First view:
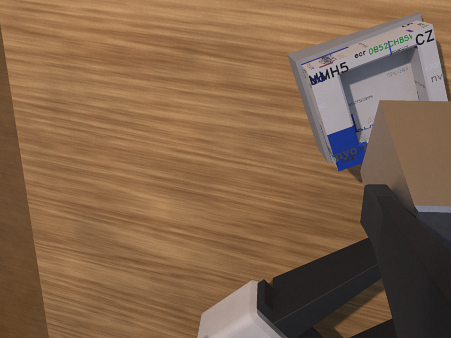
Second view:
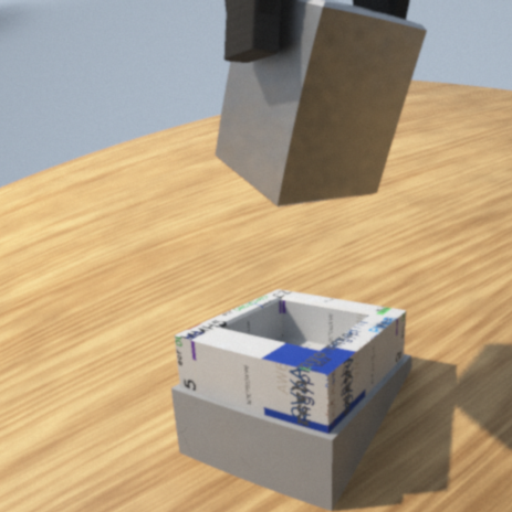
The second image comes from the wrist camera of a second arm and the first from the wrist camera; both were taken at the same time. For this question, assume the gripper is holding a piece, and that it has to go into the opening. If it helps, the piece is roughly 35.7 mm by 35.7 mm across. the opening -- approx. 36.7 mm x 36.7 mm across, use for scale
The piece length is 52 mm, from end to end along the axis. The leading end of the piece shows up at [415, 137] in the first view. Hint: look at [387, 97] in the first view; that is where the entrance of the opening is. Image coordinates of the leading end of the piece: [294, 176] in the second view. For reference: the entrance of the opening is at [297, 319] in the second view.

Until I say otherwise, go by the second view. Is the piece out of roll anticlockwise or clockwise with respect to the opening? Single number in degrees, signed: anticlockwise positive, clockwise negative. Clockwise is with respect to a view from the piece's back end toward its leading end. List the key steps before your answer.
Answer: Across its leading end, its midline runs from [246, 181] to [336, 172]
Matched to the opening, that would run from [260, 189] to [322, 165]
So it's rolled about 21° clockwise
Final answer: -21
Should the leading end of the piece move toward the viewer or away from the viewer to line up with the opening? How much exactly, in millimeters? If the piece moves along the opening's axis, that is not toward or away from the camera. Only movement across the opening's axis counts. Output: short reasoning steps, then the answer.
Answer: The second view: leading end at [294, 176], opening at [297, 319]
The first view: leading end at [415, 137], opening at [387, 97]
Let g be the gap along the axis, d the offset away from the second view's camera, and s the offset to the right in the second view
s ≈ -1.0 mm
In the second view it looks 42.3 mm out along the axis: 0.94 g + 0.33 d = 42.3
In the first view it looks 5.3 mm across the axis (down is positive): -1.0 d + 0.02 s = 5.3
Solving: g = 46.9 mm, d = -5.3 mm
Final answer: Away, 5.3 mm
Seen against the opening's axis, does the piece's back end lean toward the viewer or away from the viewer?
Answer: Toward
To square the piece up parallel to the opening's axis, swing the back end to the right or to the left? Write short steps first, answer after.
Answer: Leading end at [294, 176]
50 mm back along its center line: [334, 10]
If it were straight, that would be at [301, 13]
The difference has a component of 31.2 px to the right
At about 3.56 px/mm, that's 31.2 / 3.56 = 8.8 mm
Its back end leans asin(8.8 / 50) = 10° that way, so its leading end points to the left
Final answer: Left
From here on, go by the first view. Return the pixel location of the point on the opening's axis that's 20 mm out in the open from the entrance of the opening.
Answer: [402, 108]
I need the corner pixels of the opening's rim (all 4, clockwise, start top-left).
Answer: [339, 74], [417, 45], [433, 118], [359, 144]
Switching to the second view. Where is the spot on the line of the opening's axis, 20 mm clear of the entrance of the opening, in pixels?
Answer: [296, 259]
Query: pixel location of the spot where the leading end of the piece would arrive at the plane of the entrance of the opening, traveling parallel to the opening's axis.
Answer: [294, 324]
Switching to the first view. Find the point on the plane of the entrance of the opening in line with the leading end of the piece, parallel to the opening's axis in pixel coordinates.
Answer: [378, 104]
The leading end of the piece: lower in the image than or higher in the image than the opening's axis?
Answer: Lower
